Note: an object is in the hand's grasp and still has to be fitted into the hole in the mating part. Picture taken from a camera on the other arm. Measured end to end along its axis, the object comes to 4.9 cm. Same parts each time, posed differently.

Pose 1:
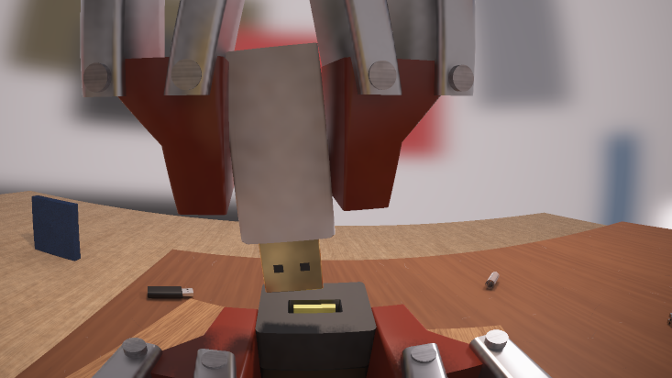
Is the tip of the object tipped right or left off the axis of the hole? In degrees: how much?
Right, 6°
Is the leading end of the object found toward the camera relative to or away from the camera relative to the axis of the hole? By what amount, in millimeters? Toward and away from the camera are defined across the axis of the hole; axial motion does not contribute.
Toward, 2 mm
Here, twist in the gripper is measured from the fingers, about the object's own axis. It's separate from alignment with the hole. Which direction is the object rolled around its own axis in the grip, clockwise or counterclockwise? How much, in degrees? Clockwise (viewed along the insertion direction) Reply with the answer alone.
Clockwise, 7°
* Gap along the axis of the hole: 8 mm

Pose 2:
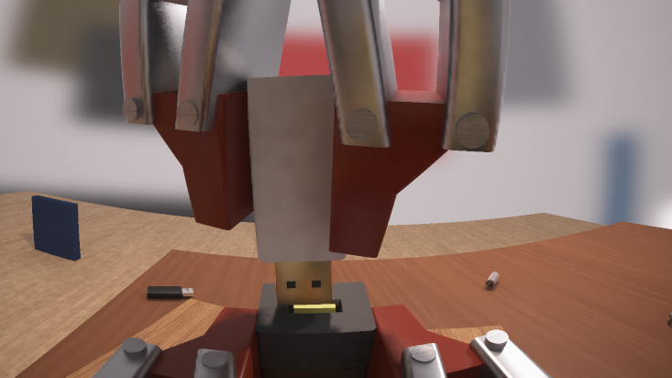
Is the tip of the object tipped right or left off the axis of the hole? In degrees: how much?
Right, 3°
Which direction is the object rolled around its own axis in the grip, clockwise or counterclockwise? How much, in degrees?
Counterclockwise, 20°
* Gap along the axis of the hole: 2 mm

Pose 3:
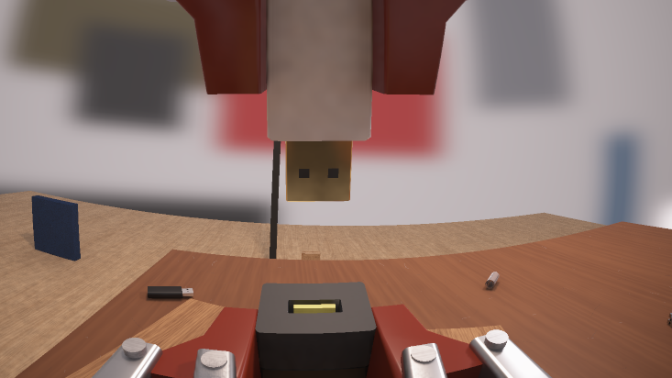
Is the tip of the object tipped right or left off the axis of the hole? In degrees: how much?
0°
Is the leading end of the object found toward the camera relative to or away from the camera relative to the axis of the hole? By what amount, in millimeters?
0 mm
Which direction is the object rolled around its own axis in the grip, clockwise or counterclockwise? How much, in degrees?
0°
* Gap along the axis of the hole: 28 mm

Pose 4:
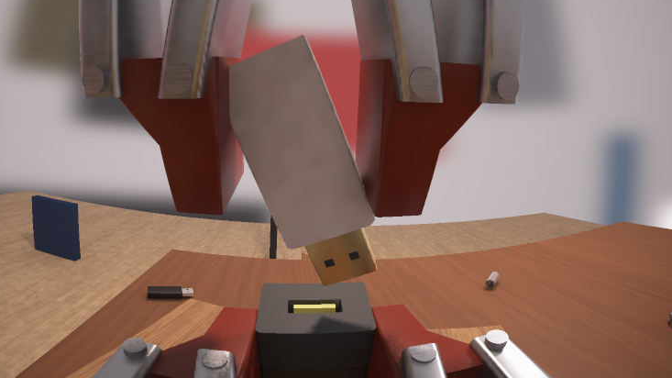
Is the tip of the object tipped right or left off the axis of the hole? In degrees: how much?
Right, 22°
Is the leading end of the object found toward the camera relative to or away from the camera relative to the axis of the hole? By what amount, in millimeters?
Away, 1 mm
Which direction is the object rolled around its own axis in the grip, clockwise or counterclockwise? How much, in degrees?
Clockwise, 6°
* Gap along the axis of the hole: 9 mm

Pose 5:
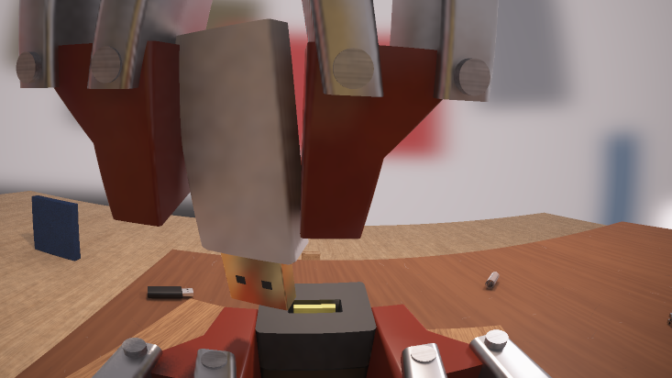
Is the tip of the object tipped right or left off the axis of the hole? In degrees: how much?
Right, 5°
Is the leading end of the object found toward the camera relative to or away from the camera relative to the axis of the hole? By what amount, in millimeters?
Toward, 8 mm
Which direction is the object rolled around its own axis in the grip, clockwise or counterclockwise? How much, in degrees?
Clockwise, 20°
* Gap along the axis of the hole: 10 mm

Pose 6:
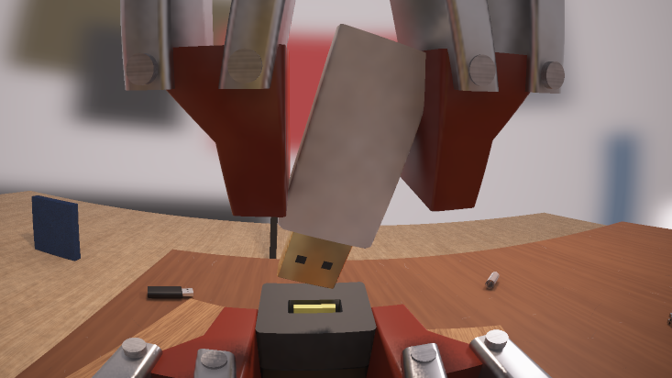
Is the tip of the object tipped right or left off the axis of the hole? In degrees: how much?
Left, 17°
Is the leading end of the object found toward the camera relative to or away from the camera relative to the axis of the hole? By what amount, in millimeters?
Toward, 2 mm
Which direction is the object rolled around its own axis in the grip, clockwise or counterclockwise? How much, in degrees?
0°
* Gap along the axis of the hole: 10 mm

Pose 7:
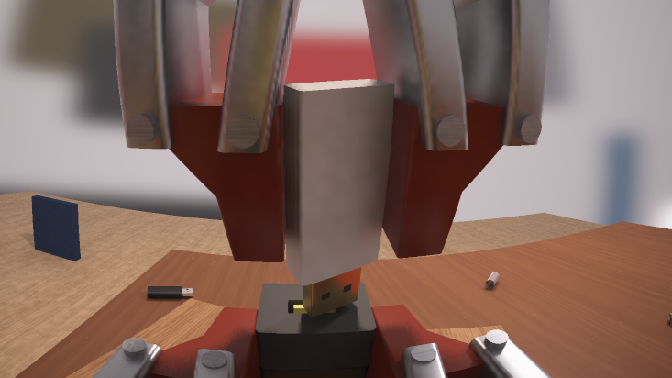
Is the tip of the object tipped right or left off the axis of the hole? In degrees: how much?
0°
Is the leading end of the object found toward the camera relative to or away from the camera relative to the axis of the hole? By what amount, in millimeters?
0 mm
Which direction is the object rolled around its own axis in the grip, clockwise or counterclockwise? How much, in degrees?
Counterclockwise, 25°
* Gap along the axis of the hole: 1 mm

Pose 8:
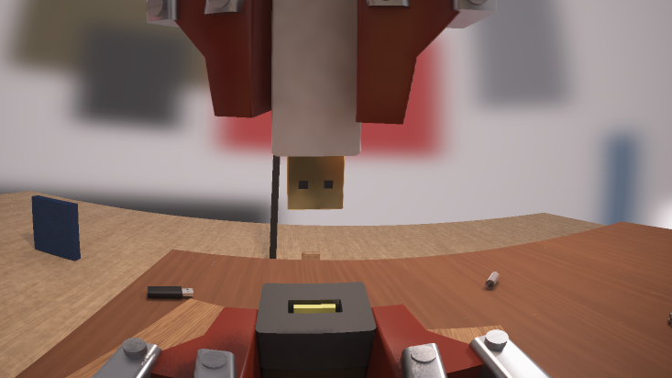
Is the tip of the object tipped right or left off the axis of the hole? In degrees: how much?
0°
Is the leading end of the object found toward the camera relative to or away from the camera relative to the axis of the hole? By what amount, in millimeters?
Away, 8 mm
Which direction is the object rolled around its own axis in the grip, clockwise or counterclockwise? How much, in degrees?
Counterclockwise, 16°
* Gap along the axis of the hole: 22 mm
